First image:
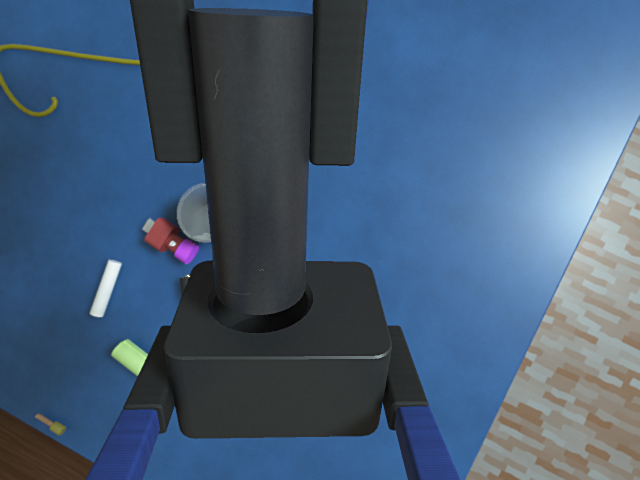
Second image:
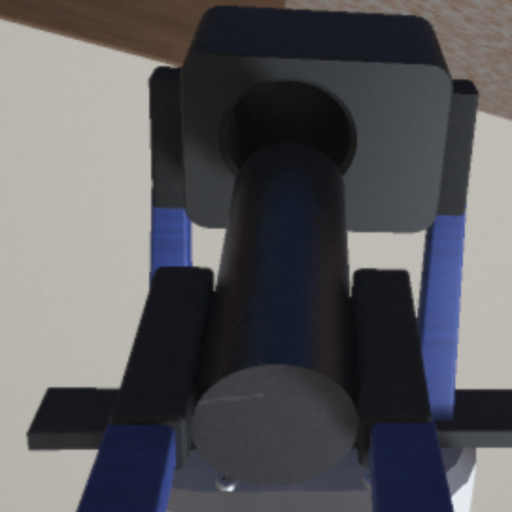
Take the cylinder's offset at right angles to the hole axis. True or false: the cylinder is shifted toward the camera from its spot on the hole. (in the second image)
False

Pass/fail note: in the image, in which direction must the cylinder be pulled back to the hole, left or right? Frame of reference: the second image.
Left

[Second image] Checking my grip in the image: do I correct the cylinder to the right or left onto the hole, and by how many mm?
Left, 0.9 mm
